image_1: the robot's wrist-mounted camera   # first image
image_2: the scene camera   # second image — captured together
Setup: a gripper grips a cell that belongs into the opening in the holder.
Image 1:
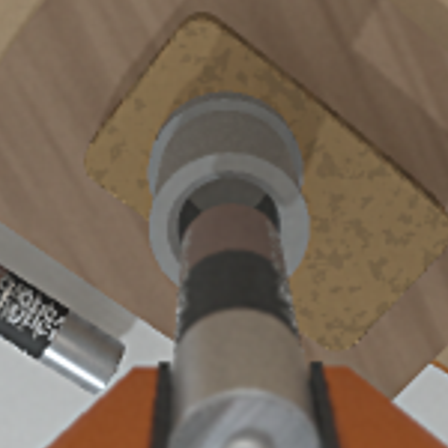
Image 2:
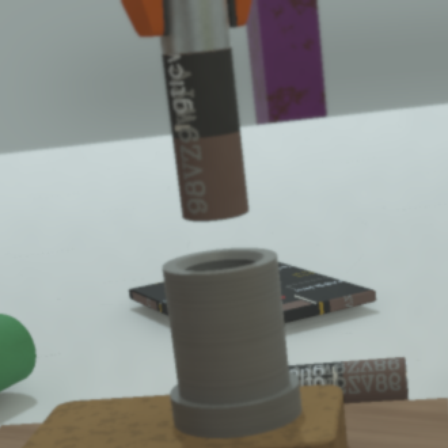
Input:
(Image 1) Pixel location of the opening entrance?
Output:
(229, 230)

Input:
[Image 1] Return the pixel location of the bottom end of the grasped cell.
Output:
(231, 249)

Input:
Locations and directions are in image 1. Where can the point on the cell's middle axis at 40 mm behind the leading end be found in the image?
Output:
(240, 399)

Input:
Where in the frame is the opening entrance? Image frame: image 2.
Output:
(219, 260)

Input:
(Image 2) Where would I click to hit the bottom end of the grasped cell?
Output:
(216, 215)

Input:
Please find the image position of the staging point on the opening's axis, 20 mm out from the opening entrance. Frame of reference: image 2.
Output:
(208, 167)

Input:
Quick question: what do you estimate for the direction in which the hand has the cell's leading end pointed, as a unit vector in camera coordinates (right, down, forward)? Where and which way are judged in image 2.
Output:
[0.09, 0.94, 0.33]

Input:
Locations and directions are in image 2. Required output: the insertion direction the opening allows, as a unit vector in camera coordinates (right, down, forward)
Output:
[0.09, 0.94, 0.33]

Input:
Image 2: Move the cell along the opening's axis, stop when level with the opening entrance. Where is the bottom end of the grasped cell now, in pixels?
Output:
(221, 261)

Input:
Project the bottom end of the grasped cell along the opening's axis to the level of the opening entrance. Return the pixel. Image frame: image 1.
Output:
(229, 225)

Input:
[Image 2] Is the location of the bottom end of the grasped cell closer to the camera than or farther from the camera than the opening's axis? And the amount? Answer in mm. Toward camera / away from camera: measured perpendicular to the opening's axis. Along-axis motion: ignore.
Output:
Closer, 1 mm

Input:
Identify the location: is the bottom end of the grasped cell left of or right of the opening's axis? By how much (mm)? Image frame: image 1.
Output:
0 mm

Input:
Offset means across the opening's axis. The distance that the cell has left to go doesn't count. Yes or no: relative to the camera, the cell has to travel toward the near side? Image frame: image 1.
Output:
No

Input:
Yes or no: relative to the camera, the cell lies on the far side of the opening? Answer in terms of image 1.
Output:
No
